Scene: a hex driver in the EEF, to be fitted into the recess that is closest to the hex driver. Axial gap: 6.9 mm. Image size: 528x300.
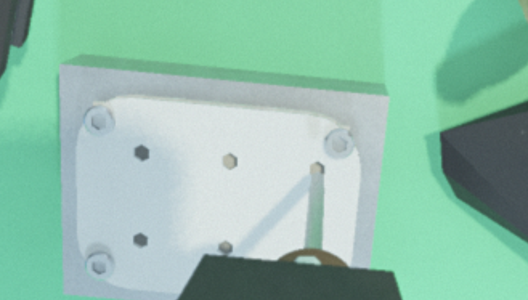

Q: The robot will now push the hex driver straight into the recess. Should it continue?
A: Yes. It's lined up and straight, so guide it straight in.
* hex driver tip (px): x=317, y=178
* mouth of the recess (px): x=317, y=169
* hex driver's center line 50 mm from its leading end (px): x=313, y=242
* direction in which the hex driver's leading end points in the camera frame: [0.00, -0.41, 0.91]
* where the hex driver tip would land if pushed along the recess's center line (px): x=318, y=171
